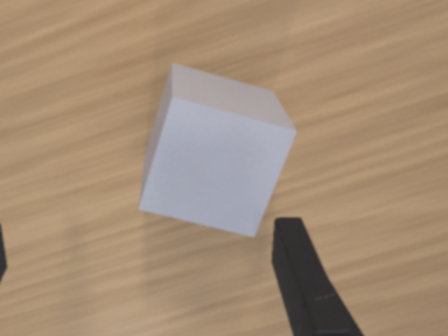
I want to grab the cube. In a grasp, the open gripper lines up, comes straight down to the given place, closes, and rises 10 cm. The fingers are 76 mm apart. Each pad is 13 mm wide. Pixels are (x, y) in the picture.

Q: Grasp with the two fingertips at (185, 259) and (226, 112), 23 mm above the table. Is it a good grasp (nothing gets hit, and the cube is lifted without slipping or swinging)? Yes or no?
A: No
